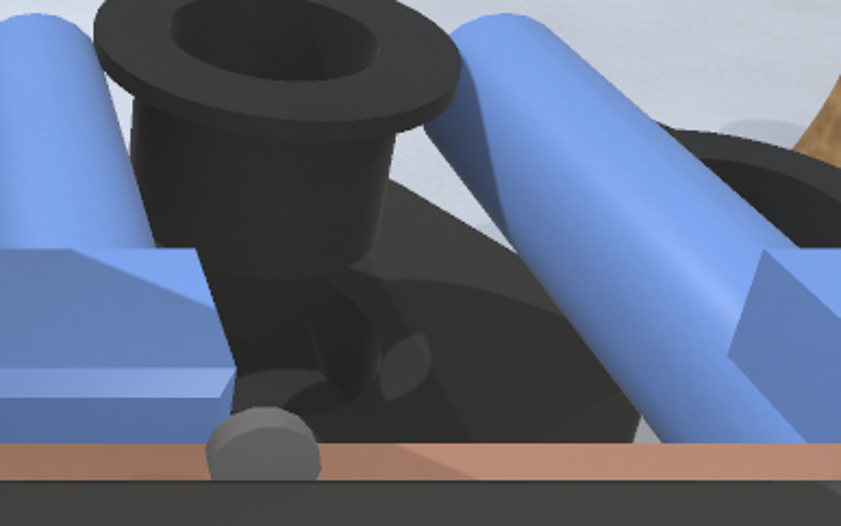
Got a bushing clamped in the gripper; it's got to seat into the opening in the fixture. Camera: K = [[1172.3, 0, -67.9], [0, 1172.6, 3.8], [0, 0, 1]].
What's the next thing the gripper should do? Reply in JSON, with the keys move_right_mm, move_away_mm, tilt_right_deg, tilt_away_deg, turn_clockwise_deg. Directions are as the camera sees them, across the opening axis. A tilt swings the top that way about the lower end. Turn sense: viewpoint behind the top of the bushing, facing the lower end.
{"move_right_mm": 1.6, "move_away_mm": -4.3, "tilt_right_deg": 0, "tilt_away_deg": 0, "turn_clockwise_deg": 0}
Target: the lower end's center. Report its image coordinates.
[249, 204]
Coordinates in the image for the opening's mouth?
[249, 327]
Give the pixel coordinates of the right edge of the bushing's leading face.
[378, 225]
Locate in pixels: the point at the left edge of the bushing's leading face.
[127, 183]
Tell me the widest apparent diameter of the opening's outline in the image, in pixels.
261 px
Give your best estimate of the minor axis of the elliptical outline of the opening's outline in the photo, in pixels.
156 px
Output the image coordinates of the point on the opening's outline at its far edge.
[258, 256]
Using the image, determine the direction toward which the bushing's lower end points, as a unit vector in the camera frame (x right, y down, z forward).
[0.00, 0.92, 0.40]
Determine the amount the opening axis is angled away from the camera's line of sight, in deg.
52°
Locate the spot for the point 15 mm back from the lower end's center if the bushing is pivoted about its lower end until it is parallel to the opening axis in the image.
[266, 71]
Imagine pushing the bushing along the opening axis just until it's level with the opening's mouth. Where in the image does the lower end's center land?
[237, 298]
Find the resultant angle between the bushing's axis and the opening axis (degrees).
0°
